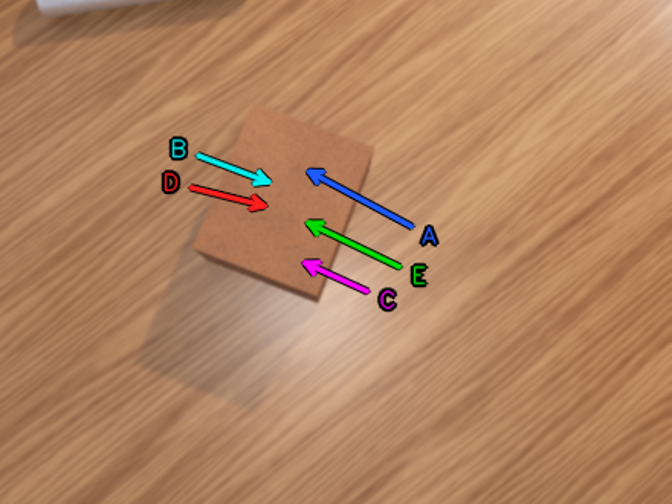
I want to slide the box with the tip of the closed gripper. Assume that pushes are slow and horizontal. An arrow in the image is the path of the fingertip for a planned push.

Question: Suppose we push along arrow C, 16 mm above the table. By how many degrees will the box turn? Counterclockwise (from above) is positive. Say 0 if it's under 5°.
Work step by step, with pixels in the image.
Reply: The push goes from (367, 291) to (305, 263).
In the image, it goes mostly left.
The center of mass is at (287, 206). Projected to the push's height, it's at (288, 211).
The push's line passes below the center of mass.
Pushing left, below the center of mass, turns it clockwise.
Answer: -24
